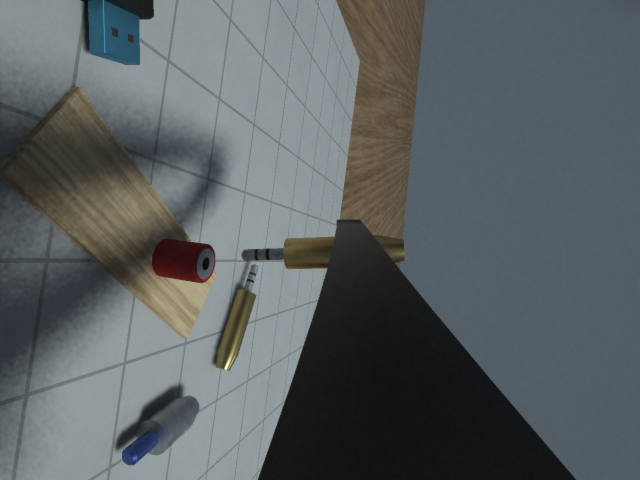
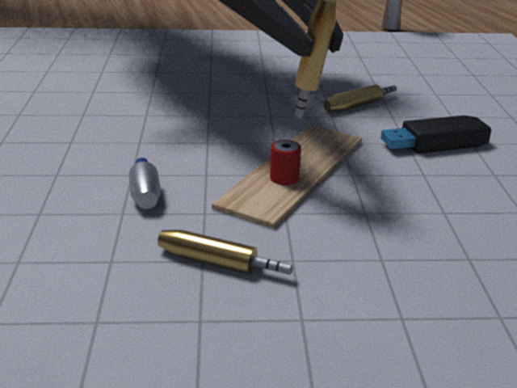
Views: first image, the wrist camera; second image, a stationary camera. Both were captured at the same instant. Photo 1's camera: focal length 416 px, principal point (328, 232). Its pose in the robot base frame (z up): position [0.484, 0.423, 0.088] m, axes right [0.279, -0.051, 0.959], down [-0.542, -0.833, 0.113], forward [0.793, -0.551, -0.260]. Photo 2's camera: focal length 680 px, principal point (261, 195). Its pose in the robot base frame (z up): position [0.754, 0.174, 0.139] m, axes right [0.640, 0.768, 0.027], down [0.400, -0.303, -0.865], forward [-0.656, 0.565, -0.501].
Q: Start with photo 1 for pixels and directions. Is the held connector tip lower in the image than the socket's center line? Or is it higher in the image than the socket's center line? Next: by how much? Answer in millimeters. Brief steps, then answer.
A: Tip at (243, 255), socket at (205, 263)
Gap along the axis ≈ 12.6 mm
Pushed straight in, it lands at (206, 250)
Its miss has a component of 13.8 px toward the top of the picture
Scale that way ≈ 3.21 px/mm
Offset = 13.8 / 3.21 = 4.3 mm
So: Higher, 4.3 mm
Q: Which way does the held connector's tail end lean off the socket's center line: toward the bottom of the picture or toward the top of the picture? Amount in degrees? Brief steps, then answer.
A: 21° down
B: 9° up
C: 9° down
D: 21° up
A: Tip at (243, 255)
30 mm back along its center line: (340, 252)
If it were straight, that would be at (337, 268)
The difference has a component of 16.9 px toward the top of the picture
At about 3.45 px/mm, that's 16.9 / 3.45 = 4.9 mm
Its tail end leans asin(4.9 / 30) = 9° that way, so its tip points toward the bottom of the picture
So: B
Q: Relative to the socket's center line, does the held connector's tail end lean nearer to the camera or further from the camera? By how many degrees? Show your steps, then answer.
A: If it were straight, the held connector would be seen about 64° from end-on
It's seen about 69° from end-on
Its tail end leans 69 - 64 = 5° further from the camera, so its tip points nearer to the camera
So: Further, 5°
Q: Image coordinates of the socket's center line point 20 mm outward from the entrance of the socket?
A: (264, 272)
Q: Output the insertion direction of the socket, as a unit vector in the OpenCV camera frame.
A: [-0.96, -0.11, 0.26]
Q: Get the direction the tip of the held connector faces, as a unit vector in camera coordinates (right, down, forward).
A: [-0.99, 0.04, 0.16]
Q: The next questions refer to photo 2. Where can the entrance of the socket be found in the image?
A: (286, 145)
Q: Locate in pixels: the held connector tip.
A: (298, 116)
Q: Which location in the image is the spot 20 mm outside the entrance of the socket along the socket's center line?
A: (288, 99)
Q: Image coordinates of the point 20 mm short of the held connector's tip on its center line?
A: (310, 71)
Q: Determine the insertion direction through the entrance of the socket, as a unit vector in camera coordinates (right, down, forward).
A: [-0.03, 0.87, 0.50]
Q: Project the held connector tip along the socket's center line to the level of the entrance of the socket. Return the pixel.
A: (296, 145)
